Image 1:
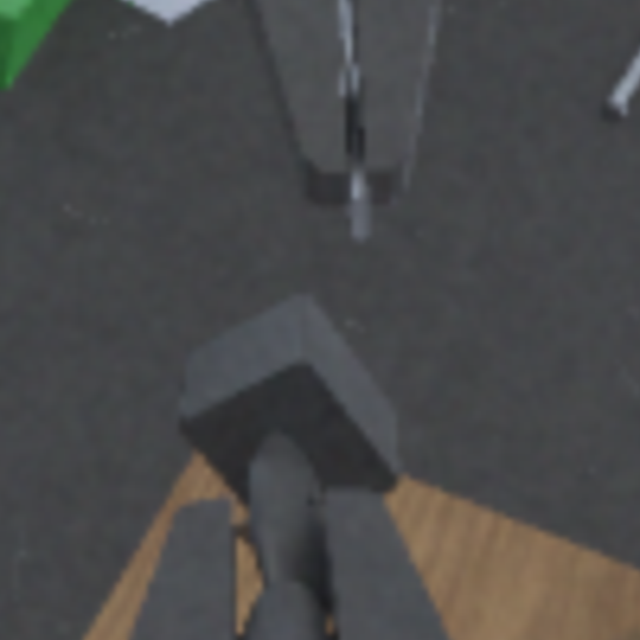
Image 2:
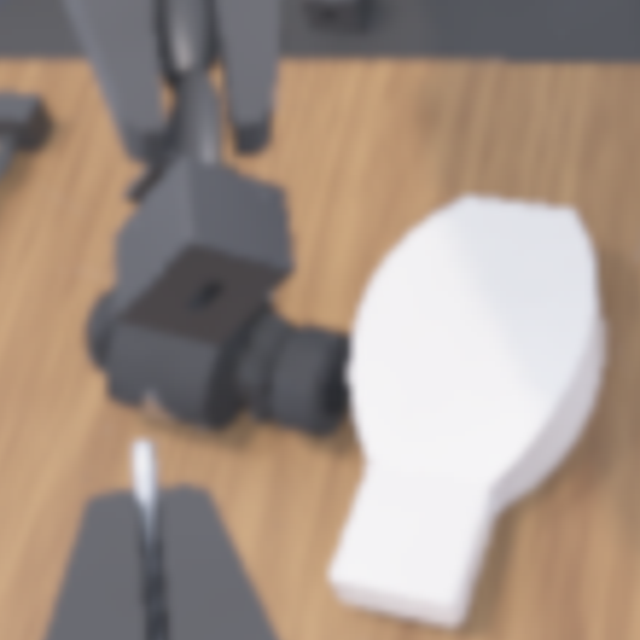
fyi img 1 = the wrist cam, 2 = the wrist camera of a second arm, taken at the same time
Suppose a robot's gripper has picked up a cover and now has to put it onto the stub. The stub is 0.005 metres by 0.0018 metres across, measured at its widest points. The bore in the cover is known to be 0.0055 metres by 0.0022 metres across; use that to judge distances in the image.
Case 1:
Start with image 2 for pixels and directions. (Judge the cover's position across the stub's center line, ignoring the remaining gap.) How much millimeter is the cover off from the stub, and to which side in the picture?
7 mm to the right

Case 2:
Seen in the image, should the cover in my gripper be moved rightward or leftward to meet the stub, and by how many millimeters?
Leftward, 7 mm

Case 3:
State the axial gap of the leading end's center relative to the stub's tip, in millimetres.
20 mm

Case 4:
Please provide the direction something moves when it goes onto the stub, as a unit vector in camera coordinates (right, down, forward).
[0.12, 0.77, -0.63]

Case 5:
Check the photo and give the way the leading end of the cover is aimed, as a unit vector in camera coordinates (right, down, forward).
[0.10, 0.77, -0.63]

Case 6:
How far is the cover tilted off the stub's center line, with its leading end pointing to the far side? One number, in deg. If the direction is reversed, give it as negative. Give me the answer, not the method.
+1

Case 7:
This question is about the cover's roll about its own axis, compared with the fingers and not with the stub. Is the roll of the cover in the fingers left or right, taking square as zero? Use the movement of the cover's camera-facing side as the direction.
right

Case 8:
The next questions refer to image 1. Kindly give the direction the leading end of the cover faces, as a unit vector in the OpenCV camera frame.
[-0.07, -0.47, 0.88]

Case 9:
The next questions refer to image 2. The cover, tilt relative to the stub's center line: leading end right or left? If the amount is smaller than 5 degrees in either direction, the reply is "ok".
ok

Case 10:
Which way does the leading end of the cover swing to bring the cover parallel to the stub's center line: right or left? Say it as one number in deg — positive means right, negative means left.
+1

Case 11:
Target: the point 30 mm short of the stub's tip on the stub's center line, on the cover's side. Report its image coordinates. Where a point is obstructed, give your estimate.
(127, 194)

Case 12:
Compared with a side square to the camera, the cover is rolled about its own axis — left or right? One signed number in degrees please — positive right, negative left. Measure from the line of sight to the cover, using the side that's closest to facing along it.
+33

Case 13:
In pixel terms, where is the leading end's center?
(204, 296)

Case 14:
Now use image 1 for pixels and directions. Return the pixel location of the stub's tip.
(359, 217)

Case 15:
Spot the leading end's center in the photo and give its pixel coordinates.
(292, 383)

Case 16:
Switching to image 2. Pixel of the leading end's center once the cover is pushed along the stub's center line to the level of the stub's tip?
(222, 474)

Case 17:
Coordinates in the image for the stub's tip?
(145, 454)

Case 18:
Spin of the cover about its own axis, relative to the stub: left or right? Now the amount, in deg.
right, 31 degrees

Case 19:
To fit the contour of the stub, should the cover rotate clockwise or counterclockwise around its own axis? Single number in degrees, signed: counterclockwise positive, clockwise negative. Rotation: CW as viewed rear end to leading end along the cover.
-31

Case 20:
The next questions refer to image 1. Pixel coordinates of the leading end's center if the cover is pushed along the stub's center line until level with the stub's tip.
(289, 264)

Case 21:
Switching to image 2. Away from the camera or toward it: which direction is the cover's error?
Away from the camera.

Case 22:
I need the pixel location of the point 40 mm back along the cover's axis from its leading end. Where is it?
(184, 12)

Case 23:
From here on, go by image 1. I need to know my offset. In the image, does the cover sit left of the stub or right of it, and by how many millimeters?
Left of it, 7 mm

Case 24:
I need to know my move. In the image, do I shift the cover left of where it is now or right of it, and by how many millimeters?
Right of it, 7 mm
